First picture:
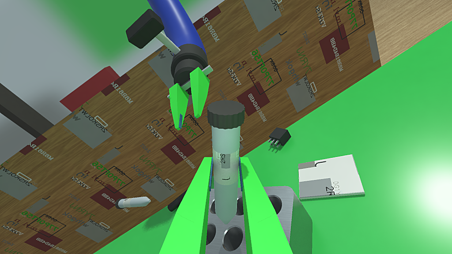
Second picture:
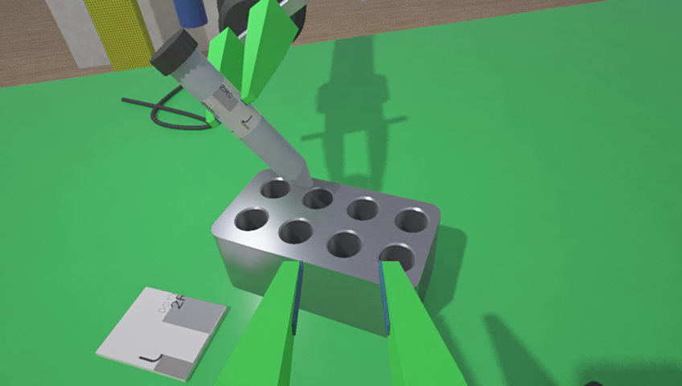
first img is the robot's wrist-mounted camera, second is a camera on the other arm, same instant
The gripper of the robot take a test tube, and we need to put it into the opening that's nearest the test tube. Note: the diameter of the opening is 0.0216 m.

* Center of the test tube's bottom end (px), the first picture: (225, 222)
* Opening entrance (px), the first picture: (232, 237)
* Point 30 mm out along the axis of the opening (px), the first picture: (215, 222)
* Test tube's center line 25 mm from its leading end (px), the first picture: (225, 204)
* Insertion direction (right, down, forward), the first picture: [0.53, 0.72, 0.45]
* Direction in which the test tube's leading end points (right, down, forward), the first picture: [0.00, 0.87, 0.49]
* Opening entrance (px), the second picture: (317, 197)
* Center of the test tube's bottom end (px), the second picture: (310, 185)
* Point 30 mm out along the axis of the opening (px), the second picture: (313, 163)
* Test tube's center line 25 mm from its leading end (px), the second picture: (286, 161)
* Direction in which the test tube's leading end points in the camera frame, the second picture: [0.57, 0.58, 0.57]
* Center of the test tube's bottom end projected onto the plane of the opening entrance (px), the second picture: (312, 203)
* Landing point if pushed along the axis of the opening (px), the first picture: (234, 230)
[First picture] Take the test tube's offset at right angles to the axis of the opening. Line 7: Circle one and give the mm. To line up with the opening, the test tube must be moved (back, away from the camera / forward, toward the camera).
Forward, toward the camera, 3 mm
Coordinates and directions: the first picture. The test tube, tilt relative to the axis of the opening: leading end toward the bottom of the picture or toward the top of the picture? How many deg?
25 deg down
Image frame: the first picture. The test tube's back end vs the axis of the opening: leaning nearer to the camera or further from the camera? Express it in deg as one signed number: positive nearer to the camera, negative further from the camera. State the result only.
21
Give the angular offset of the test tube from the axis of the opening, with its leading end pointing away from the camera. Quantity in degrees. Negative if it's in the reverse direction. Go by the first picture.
21
